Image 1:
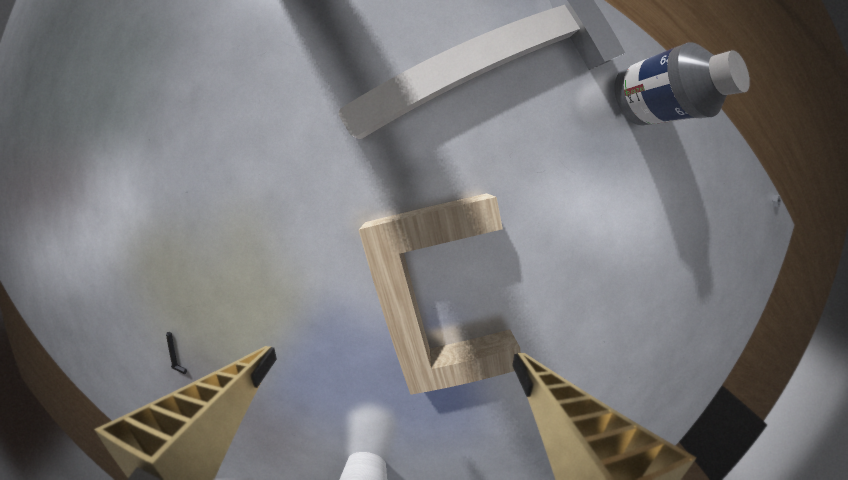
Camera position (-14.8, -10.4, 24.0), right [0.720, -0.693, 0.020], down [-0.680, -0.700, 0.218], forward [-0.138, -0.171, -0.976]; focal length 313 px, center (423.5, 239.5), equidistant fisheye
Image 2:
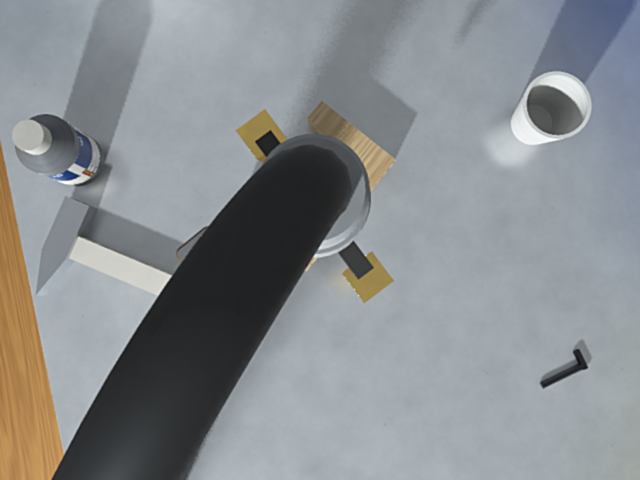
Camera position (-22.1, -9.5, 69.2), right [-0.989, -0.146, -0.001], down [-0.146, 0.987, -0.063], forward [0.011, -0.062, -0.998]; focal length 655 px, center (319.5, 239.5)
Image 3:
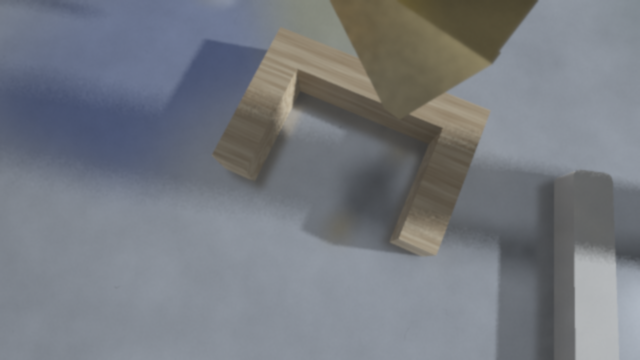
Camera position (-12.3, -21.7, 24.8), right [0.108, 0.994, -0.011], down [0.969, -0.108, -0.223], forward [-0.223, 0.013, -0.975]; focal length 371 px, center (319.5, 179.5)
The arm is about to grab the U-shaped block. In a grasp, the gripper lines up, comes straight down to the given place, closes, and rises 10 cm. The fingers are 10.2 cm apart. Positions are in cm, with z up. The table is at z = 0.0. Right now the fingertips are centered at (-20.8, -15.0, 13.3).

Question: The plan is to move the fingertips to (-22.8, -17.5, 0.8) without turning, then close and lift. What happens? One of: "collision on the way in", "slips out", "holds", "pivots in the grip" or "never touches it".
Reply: holds
